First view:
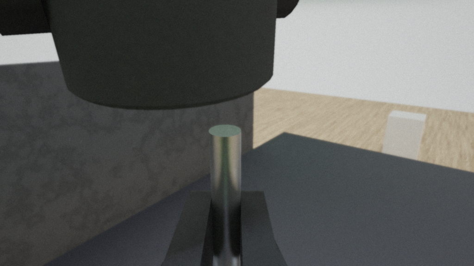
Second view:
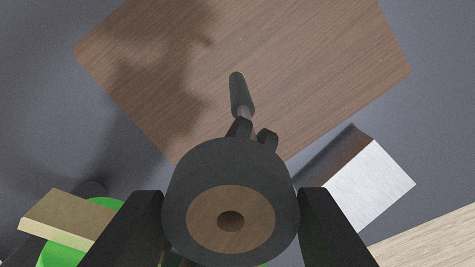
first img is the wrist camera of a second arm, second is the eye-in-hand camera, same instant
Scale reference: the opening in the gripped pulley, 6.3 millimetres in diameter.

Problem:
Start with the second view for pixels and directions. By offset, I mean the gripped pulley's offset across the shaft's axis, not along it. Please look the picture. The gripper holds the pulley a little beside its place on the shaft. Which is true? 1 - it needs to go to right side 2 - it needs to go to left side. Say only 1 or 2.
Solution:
1

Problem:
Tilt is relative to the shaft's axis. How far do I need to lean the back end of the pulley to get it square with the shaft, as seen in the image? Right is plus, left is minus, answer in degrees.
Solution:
3°

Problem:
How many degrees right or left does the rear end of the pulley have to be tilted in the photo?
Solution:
3° right.

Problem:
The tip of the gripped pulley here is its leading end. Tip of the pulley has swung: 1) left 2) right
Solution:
2

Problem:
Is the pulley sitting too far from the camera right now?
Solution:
No

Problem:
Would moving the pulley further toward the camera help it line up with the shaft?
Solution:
No

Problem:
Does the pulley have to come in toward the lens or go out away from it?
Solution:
out

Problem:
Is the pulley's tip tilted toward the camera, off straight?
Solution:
Yes.

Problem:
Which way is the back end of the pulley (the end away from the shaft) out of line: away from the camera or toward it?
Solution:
Away from the camera

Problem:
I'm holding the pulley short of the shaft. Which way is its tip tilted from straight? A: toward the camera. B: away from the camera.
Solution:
A
